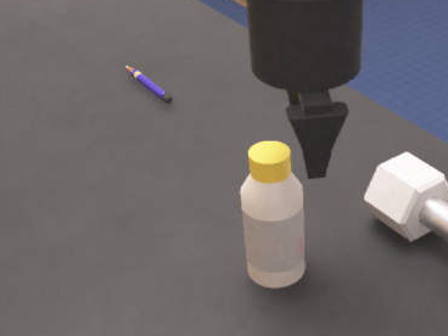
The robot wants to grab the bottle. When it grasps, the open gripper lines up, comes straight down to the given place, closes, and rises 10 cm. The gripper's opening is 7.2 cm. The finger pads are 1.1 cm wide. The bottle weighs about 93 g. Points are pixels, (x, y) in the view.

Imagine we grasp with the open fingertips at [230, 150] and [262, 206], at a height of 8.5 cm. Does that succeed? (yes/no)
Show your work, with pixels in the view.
Way in: clear.
The fingers overlap it by 2.0 cm from their tips.
They meet a corner or a slope.
That's too steep for friction to hold.
Answer: no
